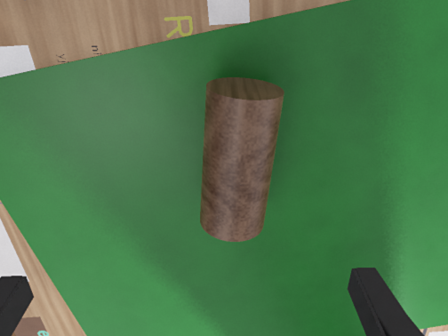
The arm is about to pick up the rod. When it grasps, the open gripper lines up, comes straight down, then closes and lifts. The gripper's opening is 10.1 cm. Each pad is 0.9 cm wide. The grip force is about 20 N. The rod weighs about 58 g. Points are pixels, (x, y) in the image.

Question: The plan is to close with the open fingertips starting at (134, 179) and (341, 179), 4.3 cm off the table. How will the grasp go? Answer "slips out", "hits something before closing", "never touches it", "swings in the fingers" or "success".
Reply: never touches it
